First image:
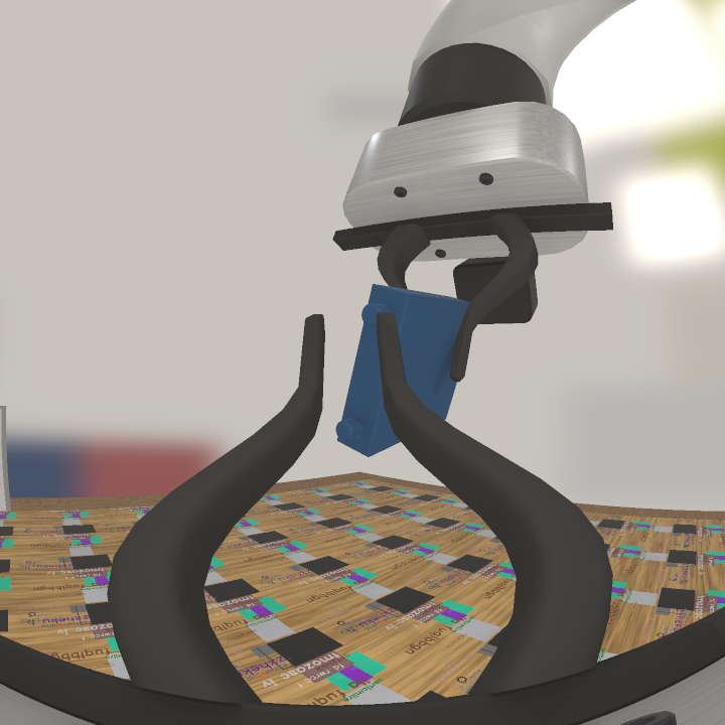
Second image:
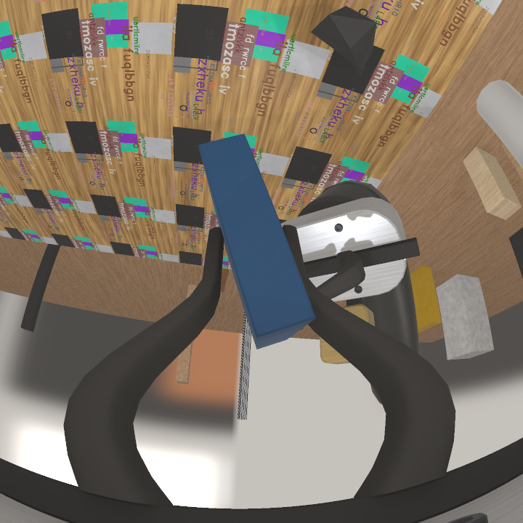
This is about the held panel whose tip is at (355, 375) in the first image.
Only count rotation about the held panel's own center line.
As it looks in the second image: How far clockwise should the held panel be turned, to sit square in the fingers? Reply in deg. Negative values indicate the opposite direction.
16
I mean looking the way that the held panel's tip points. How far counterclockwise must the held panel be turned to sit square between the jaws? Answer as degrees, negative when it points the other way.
-16
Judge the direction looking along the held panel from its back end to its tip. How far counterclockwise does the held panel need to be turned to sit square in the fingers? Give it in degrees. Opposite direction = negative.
-16
